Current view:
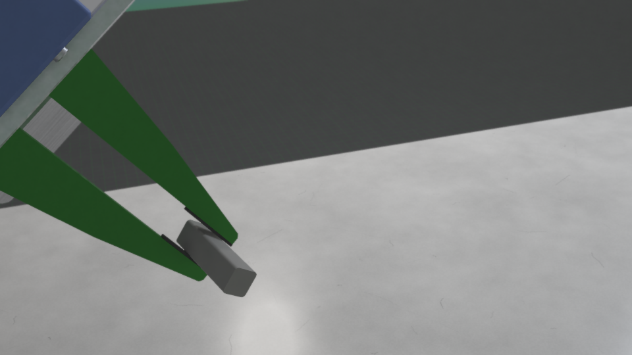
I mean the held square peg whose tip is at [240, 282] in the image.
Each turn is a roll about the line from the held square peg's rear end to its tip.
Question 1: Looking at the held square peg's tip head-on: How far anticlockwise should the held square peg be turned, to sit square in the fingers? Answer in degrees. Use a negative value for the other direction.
-16.4
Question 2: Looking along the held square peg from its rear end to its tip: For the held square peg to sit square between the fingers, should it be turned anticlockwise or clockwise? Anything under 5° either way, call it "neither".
anticlockwise
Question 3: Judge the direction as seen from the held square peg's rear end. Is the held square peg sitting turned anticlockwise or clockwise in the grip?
clockwise
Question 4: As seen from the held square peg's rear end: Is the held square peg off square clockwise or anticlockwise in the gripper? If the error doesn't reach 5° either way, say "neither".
clockwise
